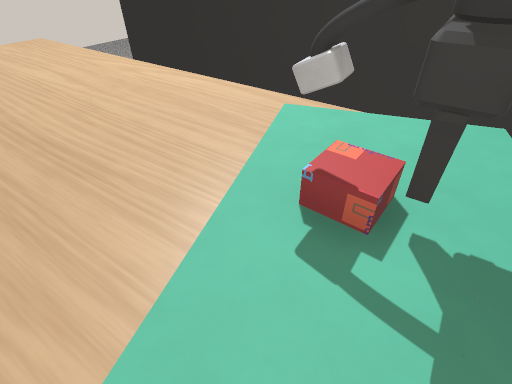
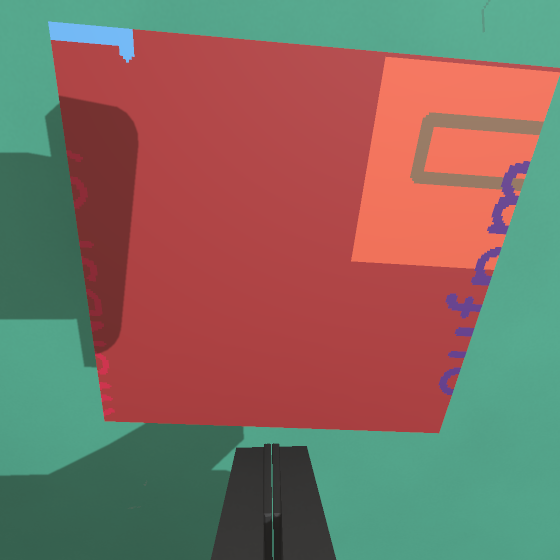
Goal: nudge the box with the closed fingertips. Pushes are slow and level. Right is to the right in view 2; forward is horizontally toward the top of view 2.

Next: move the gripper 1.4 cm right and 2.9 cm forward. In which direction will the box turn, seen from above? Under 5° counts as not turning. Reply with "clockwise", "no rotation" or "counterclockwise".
counterclockwise

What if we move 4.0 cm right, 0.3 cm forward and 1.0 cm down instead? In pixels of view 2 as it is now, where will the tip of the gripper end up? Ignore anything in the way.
(426, 422)

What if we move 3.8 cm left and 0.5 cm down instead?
(116, 455)

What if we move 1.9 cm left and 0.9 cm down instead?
(196, 439)

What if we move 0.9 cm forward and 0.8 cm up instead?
(272, 471)
